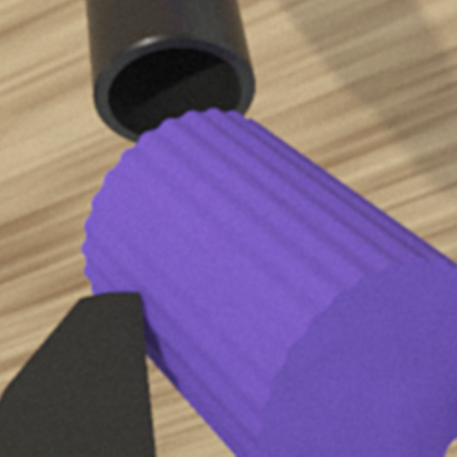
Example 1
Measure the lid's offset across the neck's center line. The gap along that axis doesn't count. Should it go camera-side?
Yes.

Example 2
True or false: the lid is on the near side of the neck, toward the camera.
False

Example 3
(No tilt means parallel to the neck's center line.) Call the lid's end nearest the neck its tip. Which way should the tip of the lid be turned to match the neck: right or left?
Right

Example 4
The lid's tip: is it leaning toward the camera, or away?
away

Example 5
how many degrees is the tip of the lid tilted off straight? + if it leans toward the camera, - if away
-15°
